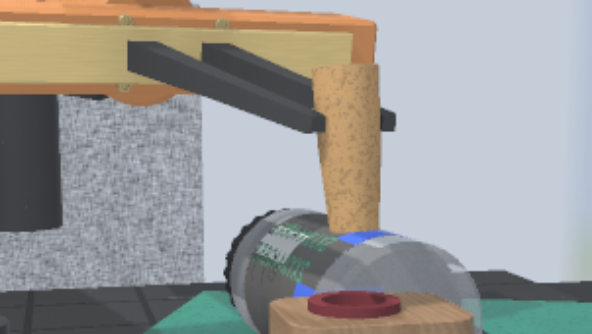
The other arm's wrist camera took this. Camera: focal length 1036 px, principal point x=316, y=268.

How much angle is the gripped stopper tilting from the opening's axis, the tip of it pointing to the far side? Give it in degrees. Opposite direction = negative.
-2

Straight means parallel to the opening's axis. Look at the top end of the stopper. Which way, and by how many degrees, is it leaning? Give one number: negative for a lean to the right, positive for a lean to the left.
+4°

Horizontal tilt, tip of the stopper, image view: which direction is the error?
Right

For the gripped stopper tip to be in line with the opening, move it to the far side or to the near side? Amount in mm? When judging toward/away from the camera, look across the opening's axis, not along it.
Hard to tell from this view: somewhere between 9 mm to the near side and 2 mm to the far side. A closer look or another angle would help.
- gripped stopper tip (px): x=354, y=230
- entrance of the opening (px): x=354, y=299
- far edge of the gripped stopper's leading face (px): x=354, y=227
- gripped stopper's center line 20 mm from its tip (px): x=349, y=146
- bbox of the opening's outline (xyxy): [321, 293, 387, 305]
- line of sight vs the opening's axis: 79°

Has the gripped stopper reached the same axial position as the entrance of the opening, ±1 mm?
no
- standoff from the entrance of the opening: 17 mm
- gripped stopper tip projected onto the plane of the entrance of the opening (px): x=353, y=299
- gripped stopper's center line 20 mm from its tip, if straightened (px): x=354, y=146
